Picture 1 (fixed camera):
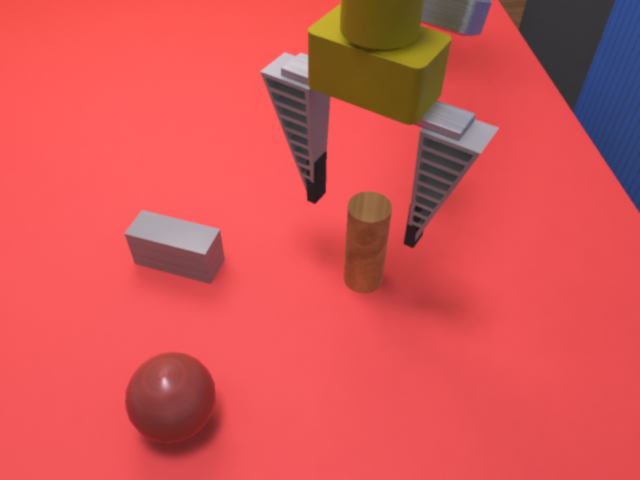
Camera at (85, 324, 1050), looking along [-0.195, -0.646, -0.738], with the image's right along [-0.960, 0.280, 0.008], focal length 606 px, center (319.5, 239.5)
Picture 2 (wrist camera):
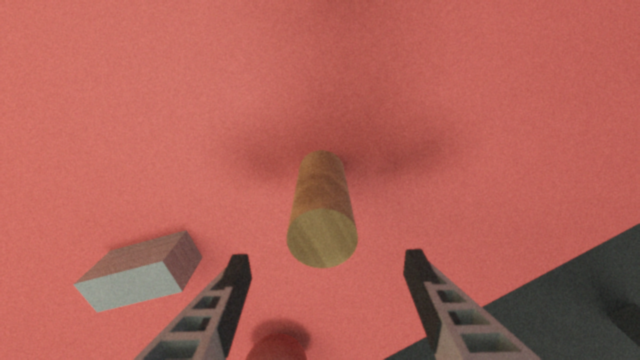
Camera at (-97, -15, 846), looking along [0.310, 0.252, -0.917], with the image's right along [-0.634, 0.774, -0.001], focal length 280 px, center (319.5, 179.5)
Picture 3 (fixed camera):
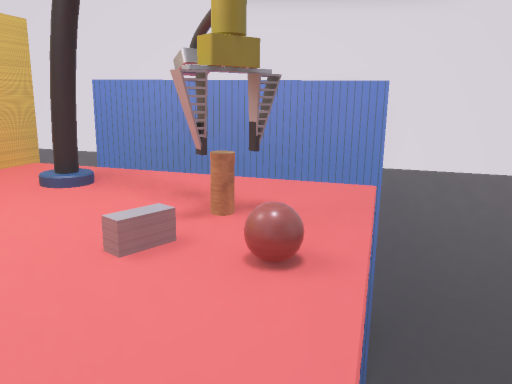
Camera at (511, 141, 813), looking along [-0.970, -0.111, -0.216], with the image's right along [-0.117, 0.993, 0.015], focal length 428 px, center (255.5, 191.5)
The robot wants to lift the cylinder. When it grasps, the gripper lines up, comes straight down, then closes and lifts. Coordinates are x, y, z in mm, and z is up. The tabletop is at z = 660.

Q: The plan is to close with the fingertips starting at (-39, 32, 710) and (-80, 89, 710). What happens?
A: A finger hits the cylinder on the way in.
